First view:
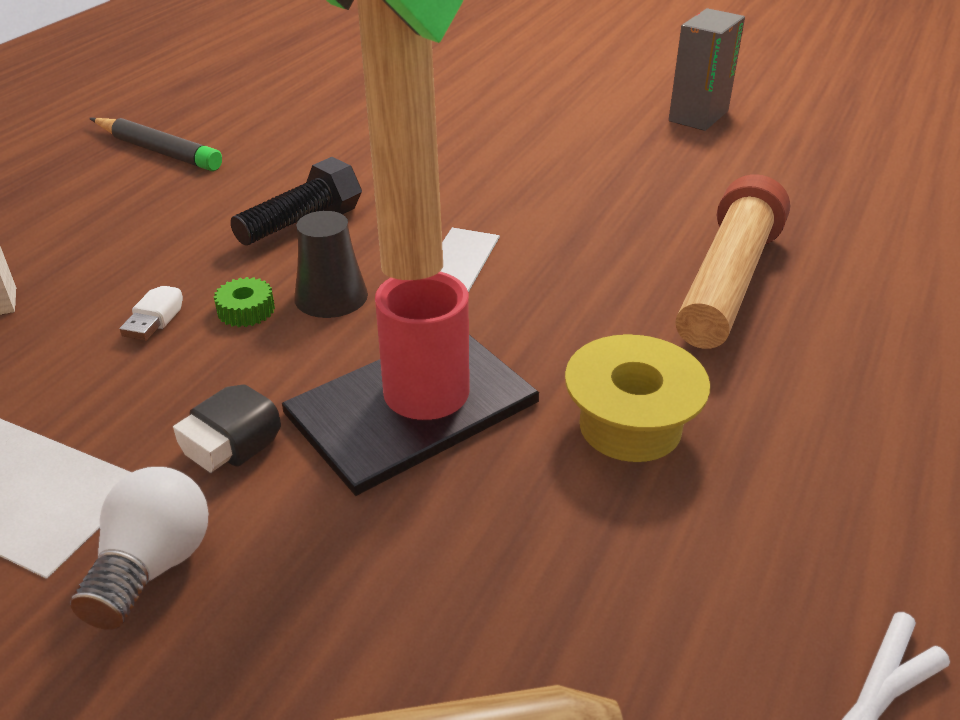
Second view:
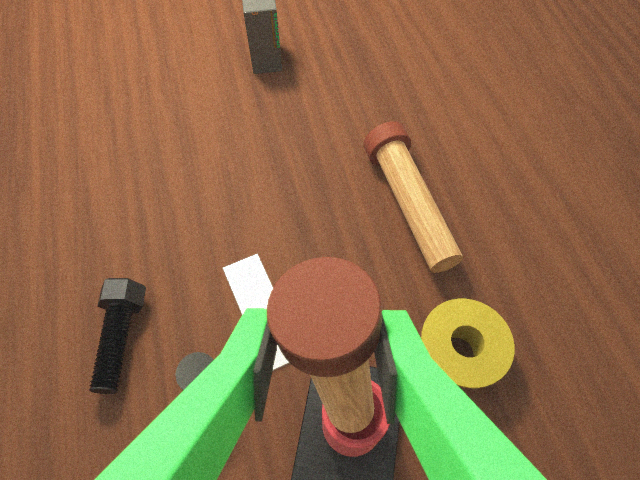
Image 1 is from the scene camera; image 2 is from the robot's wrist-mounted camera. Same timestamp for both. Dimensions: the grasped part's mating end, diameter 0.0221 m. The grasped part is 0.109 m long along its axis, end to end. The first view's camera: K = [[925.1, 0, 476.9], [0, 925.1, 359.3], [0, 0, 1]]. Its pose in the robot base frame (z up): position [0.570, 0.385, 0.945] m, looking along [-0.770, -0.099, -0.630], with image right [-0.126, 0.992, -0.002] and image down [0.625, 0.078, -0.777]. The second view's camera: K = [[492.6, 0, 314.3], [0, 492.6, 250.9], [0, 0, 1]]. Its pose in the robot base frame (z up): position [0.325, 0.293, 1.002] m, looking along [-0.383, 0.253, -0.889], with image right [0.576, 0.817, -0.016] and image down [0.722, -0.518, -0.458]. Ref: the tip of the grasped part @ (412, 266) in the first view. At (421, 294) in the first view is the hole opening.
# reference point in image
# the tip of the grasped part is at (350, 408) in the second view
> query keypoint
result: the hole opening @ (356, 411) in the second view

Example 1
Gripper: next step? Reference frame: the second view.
Swing the grasped part's top 7° right and 5° down in the image, pivoting on its bottom. Shift the grasped part 3.6 mm right. Then push it straight in.
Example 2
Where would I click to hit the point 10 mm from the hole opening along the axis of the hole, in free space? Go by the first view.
(420, 271)
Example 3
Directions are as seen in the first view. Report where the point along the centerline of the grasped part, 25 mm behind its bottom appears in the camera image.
(407, 199)
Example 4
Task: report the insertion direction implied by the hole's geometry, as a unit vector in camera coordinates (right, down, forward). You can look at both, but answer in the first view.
[0.00, 0.78, 0.63]
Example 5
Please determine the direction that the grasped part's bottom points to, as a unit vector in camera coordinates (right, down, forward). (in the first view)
[0.03, 0.86, 0.51]
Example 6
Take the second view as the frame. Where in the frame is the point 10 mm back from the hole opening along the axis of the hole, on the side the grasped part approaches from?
(357, 407)
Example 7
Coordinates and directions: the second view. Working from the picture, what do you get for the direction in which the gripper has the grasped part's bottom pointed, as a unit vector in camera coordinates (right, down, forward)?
[0.13, 0.53, 0.84]
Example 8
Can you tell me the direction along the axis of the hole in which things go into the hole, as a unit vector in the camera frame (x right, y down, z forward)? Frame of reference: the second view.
[0.02, 0.46, 0.89]
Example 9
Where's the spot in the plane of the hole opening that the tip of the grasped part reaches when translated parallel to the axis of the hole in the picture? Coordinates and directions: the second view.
(349, 412)
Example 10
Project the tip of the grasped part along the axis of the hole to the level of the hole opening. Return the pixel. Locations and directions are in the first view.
(413, 291)
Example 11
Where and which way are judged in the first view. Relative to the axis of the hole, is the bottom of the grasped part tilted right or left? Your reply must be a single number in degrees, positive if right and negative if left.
1
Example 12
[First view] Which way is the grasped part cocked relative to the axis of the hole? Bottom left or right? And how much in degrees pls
1° right
